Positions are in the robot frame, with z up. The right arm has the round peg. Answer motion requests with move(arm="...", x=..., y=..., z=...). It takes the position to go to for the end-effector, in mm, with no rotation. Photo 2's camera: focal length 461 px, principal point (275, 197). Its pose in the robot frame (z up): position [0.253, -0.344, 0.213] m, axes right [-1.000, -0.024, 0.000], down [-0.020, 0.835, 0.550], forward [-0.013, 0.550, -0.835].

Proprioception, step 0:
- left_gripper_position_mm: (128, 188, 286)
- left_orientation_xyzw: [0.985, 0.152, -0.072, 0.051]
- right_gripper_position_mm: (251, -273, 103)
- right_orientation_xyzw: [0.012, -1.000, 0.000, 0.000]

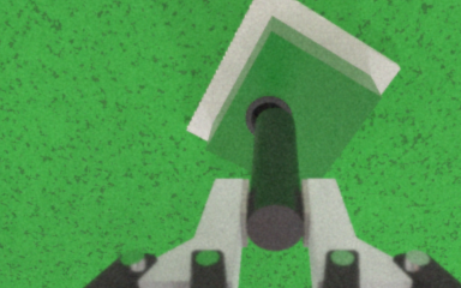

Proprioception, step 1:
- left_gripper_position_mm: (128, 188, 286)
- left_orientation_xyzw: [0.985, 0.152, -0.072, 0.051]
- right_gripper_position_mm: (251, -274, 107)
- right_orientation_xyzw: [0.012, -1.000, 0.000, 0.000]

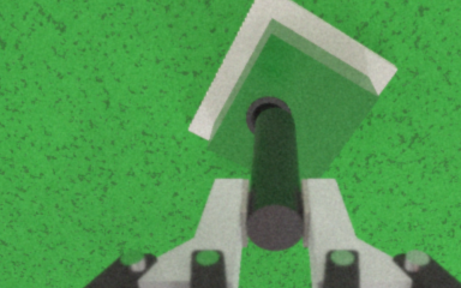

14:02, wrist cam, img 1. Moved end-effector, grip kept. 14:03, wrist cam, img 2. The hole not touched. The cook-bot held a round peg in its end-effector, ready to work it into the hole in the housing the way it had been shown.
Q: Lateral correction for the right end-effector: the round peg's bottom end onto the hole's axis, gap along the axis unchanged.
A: move(arm="right", x=253, y=-264, z=107)
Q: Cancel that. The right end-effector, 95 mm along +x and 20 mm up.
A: move(arm="right", x=346, y=-274, z=127)
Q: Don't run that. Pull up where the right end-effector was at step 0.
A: (251, -273, 103)
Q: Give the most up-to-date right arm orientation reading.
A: [0.012, -1.000, 0.000, 0.000]
